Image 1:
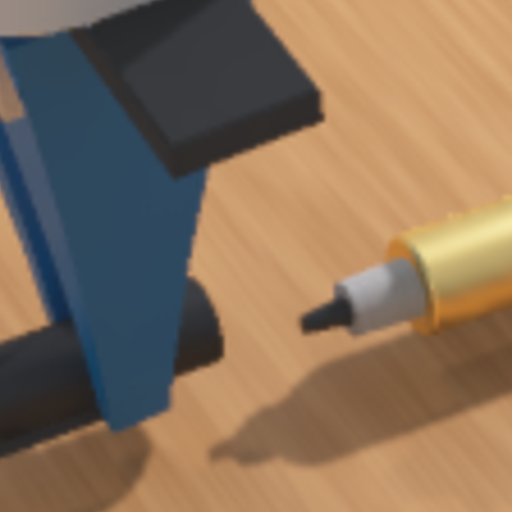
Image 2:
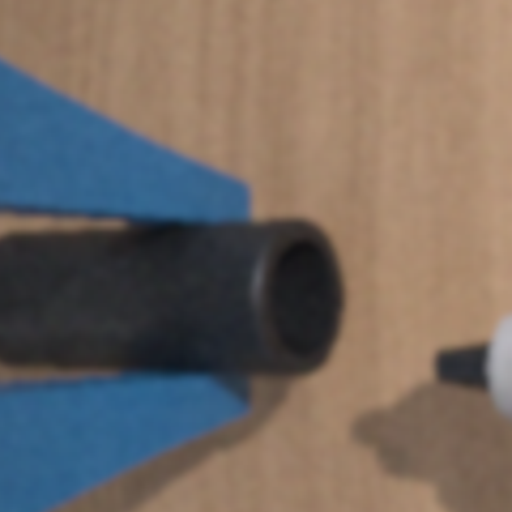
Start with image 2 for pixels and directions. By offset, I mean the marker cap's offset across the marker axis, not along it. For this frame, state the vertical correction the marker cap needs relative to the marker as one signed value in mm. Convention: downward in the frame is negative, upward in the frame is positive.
-6.2 mm
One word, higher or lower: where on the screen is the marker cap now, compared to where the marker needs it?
higher
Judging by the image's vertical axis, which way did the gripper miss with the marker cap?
Up
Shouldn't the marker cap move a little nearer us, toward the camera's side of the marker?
No
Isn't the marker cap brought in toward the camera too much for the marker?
Yes
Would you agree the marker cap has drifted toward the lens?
Yes
